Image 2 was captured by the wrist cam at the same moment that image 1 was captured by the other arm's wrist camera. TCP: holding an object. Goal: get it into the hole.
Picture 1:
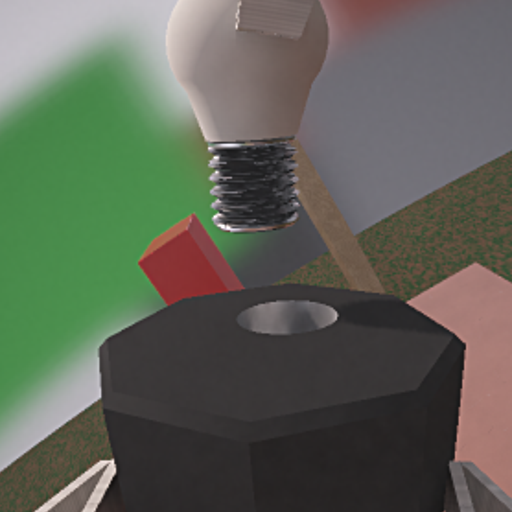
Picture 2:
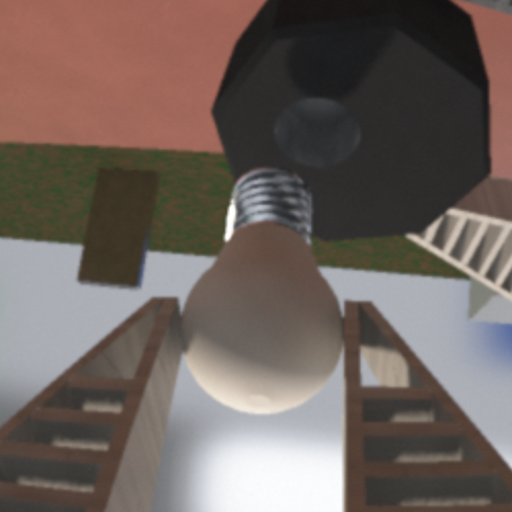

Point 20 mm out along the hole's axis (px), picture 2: (306, 218)
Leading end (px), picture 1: (256, 222)
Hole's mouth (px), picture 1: (287, 316)
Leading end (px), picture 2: (272, 195)
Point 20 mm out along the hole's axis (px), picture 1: (282, 166)
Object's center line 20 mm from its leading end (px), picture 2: (264, 300)
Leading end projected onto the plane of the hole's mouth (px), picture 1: (260, 304)
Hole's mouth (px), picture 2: (317, 133)

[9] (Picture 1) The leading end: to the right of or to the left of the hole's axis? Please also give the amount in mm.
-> 4 mm left

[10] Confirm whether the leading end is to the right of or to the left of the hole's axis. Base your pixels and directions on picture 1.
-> Left
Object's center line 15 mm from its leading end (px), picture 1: (250, 113)
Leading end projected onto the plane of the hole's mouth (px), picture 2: (280, 147)

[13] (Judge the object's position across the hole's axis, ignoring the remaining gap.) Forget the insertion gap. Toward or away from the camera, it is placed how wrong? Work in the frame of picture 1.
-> Too far away from the camera

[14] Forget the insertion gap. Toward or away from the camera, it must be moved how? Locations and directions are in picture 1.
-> Toward the camera
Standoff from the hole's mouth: 12 mm

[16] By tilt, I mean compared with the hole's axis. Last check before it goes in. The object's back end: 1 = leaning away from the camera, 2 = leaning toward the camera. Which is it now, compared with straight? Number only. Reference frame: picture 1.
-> 2

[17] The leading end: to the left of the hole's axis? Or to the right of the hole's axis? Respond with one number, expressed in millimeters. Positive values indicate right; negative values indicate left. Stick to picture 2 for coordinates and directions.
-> -5

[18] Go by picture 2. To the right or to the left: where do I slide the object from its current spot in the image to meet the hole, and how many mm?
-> To the right, 5 mm
